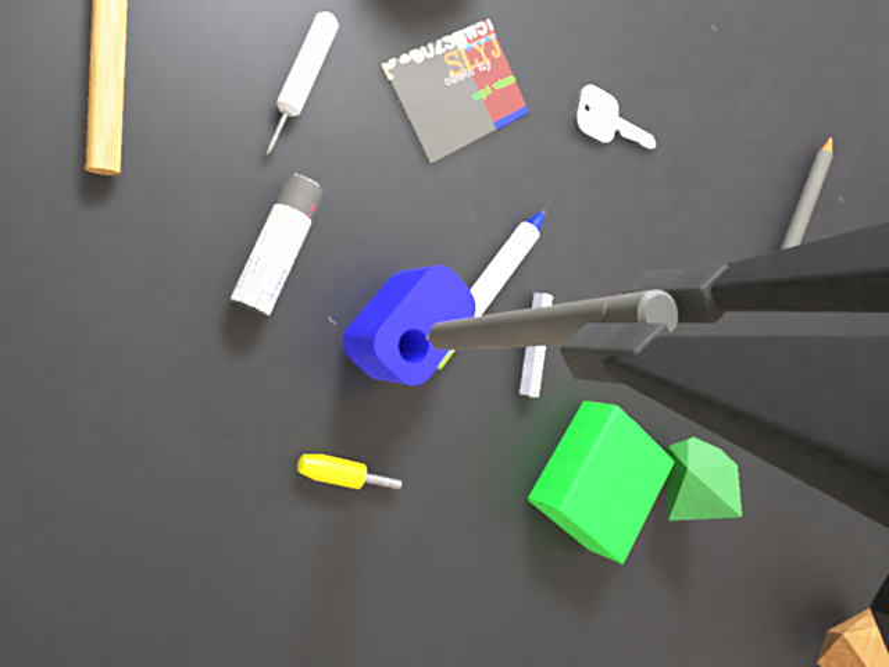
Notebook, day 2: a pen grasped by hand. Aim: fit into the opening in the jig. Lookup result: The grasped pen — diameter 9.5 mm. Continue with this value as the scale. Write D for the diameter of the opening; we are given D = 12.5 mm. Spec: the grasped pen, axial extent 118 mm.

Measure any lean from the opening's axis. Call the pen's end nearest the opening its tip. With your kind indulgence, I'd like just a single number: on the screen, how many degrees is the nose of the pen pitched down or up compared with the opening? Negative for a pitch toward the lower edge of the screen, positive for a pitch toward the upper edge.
-2°

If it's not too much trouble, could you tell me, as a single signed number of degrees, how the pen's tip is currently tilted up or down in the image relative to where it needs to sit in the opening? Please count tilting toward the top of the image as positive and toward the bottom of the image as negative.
-2°

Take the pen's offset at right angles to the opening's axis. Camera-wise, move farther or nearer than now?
Farther

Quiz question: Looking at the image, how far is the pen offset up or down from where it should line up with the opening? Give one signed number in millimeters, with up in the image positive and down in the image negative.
+3.1 mm

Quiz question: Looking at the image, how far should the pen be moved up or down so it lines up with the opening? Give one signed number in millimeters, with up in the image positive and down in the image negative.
-3.1 mm

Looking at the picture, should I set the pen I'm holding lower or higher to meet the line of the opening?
lower

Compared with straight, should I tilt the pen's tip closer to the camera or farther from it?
Closer to the camera.

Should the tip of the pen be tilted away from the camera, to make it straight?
No

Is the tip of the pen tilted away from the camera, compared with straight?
Yes
